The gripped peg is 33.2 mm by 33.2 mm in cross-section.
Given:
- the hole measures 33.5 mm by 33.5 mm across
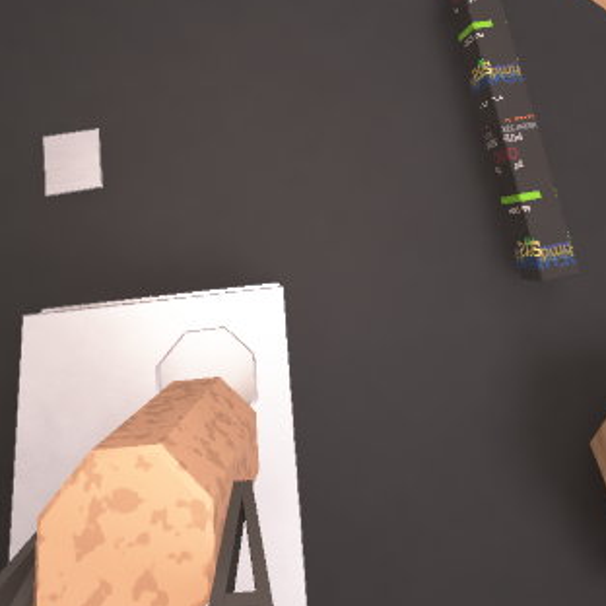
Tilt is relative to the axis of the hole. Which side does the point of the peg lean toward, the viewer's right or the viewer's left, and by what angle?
The viewer's right, 10°
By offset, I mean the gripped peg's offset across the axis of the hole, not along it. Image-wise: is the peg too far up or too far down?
Too far down
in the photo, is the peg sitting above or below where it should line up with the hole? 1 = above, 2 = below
2
